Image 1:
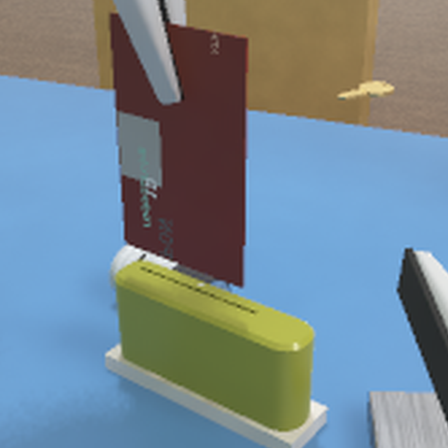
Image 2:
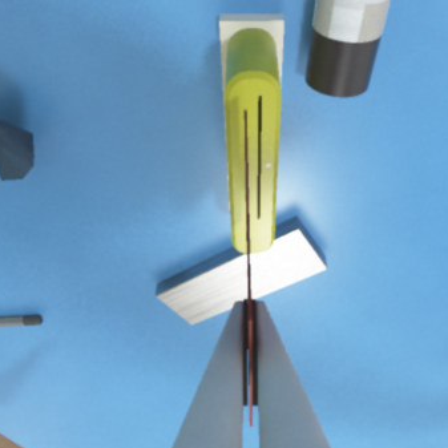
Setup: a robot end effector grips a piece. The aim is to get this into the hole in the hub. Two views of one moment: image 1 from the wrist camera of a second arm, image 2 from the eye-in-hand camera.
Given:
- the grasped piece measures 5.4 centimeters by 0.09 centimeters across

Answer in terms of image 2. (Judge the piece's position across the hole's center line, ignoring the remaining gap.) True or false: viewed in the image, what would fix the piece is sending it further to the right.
True
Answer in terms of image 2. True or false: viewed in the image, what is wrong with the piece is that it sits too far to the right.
False
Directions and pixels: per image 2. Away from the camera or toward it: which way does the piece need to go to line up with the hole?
away
